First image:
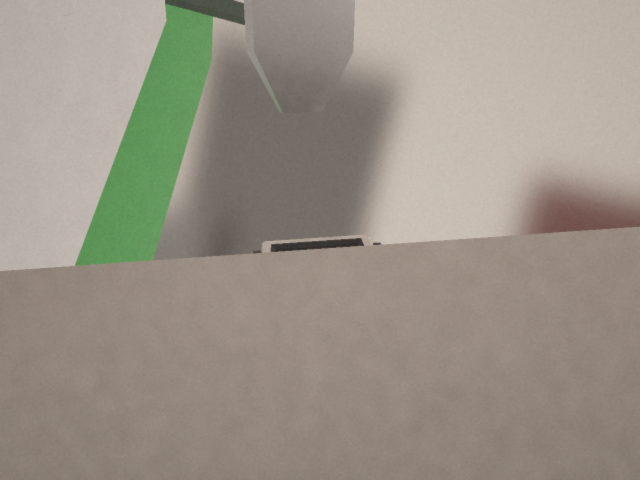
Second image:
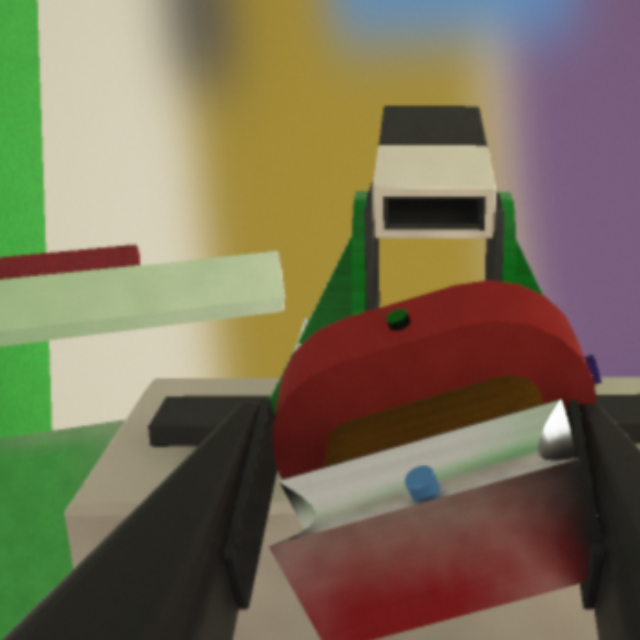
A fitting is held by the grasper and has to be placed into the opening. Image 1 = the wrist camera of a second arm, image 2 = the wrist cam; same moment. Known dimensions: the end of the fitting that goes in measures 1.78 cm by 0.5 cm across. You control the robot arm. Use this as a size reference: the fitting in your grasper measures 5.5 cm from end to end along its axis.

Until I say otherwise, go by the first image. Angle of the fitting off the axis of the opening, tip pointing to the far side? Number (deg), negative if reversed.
-1
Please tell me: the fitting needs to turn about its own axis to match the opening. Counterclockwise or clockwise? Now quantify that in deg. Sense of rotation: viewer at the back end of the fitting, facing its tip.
18° clockwise
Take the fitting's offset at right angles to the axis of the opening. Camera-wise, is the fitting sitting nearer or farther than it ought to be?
nearer
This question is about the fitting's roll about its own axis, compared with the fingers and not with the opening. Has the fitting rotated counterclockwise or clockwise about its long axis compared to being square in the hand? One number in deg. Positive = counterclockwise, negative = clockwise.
+17
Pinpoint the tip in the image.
[301, 111]
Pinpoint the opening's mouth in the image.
[317, 248]
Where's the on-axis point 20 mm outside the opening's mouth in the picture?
[314, 156]
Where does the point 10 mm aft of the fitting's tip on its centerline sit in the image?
[300, 51]
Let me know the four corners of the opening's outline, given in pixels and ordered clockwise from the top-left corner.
[275, 245], [357, 240], [361, 250], [275, 256]
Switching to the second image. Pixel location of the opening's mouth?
[434, 213]
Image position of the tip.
[423, 305]
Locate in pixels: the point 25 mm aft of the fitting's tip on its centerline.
[431, 395]
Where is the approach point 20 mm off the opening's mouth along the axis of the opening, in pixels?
[436, 261]
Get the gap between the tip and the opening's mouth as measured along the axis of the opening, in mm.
29.4
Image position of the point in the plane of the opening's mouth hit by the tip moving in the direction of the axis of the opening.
[423, 228]
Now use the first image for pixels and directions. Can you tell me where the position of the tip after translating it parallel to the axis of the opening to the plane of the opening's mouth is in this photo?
[308, 255]
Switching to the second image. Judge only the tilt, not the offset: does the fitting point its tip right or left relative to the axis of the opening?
left
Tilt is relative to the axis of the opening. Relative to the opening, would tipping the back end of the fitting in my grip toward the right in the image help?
No
